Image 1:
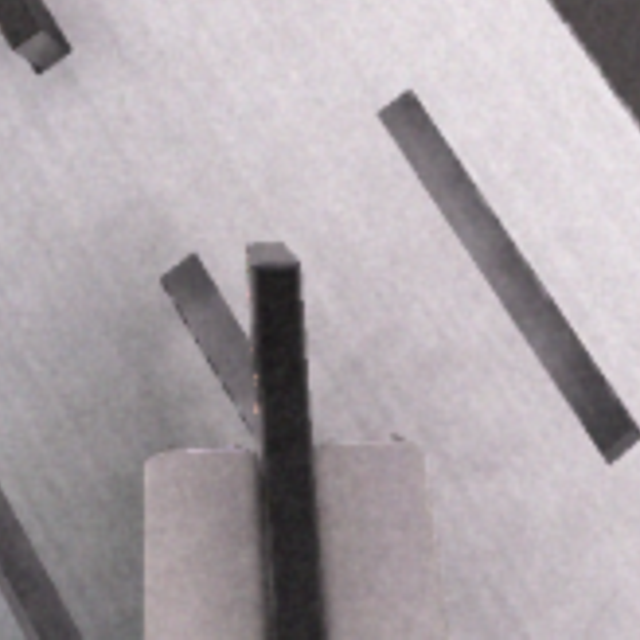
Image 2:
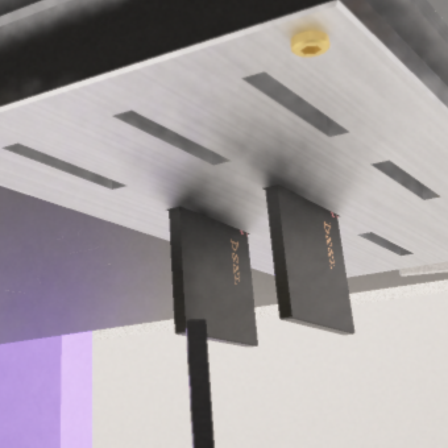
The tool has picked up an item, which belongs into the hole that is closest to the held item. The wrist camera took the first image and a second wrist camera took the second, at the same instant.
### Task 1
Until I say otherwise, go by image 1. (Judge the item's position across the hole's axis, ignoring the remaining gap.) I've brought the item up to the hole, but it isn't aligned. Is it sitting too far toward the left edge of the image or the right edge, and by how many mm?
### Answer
The left edge, 1.0 mm
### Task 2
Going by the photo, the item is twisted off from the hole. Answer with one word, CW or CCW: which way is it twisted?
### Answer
CW
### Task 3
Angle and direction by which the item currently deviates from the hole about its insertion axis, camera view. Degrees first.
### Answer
31° clockwise
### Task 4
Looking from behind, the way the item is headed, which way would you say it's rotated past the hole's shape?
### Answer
Clockwise.
